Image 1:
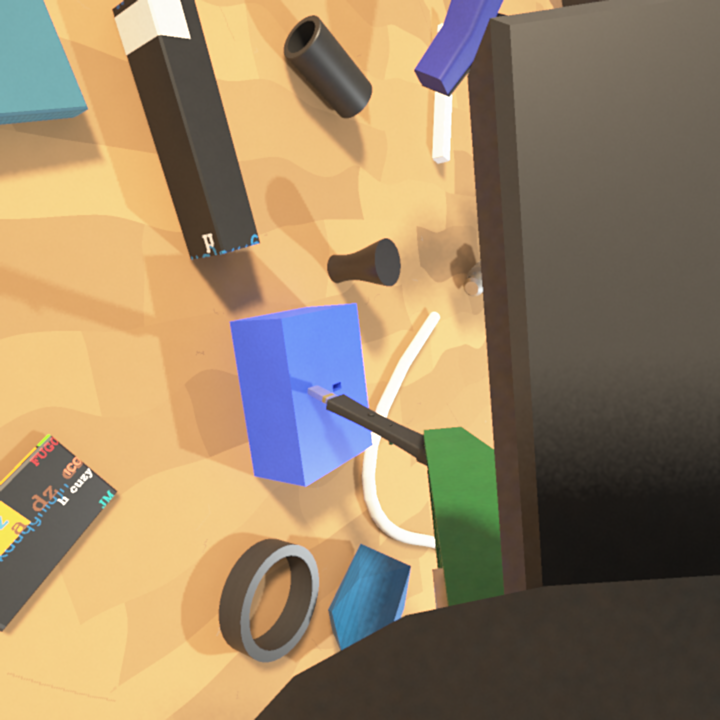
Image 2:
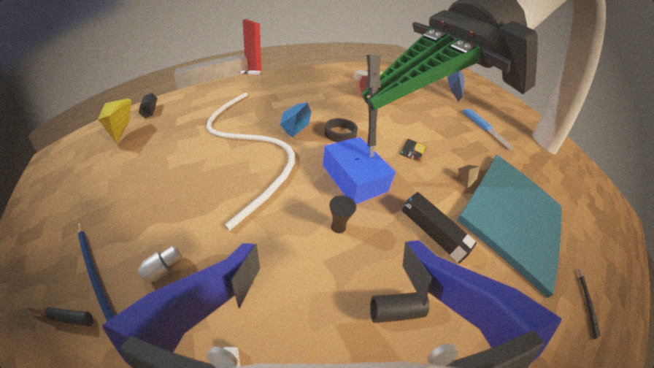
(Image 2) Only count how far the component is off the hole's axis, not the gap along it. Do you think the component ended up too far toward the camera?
No

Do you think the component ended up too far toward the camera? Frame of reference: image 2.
No

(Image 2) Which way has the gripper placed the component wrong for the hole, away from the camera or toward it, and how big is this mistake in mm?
Away from the camera, 7 mm.

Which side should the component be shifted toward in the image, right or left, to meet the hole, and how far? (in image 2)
Left, 11 mm

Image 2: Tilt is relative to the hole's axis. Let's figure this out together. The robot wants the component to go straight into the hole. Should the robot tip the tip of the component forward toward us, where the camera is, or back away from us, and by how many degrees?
Back away from us, 17 degrees.

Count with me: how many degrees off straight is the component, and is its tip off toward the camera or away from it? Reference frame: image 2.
17 degrees, toward the camera.

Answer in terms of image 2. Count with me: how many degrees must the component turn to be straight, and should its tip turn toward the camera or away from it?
17 degrees, away from the camera.

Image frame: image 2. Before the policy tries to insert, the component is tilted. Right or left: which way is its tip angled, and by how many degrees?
Right, 10 degrees

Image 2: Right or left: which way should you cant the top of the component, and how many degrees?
Right, 10 degrees
